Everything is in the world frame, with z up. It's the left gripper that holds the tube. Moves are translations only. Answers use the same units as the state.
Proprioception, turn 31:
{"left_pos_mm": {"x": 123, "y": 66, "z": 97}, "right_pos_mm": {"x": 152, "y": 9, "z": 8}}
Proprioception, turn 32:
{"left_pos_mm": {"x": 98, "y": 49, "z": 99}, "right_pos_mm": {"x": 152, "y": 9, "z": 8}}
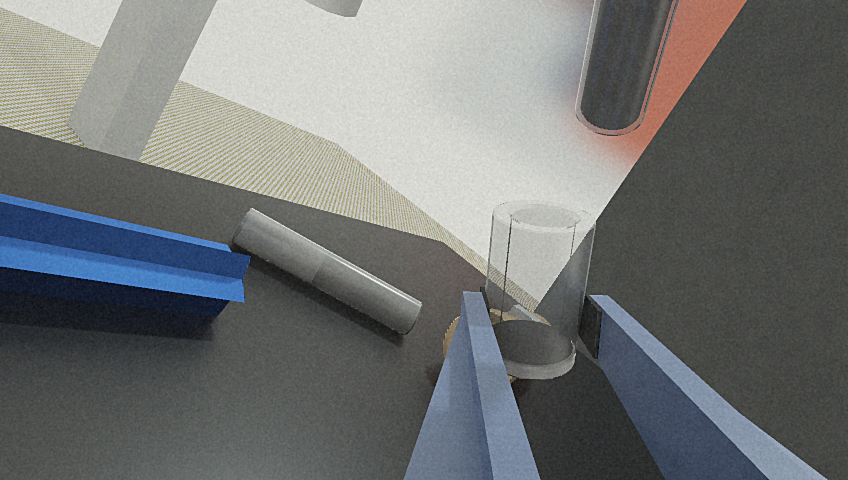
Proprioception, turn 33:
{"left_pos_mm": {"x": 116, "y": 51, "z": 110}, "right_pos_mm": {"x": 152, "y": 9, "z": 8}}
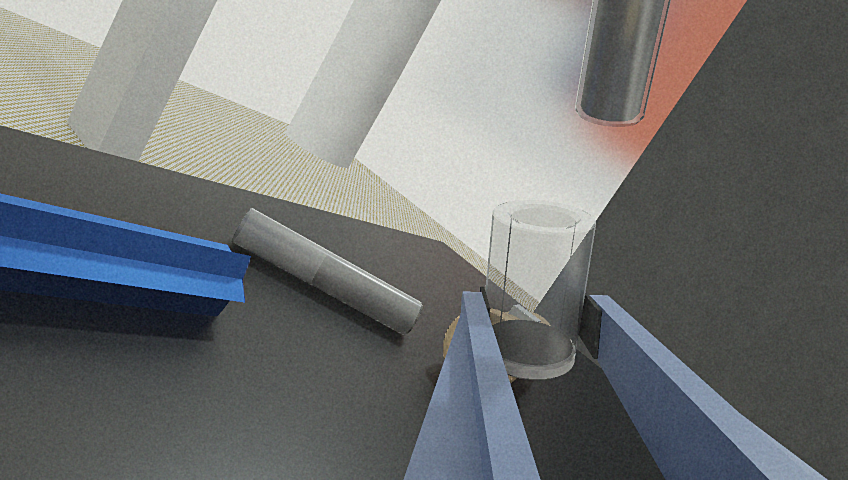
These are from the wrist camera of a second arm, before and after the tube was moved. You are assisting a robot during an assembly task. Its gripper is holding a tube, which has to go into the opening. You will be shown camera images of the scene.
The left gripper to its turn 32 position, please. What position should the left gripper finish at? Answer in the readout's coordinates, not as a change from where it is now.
{"x": 98, "y": 49, "z": 99}
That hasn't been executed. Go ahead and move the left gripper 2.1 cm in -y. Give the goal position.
{"x": 116, "y": 30, "z": 110}
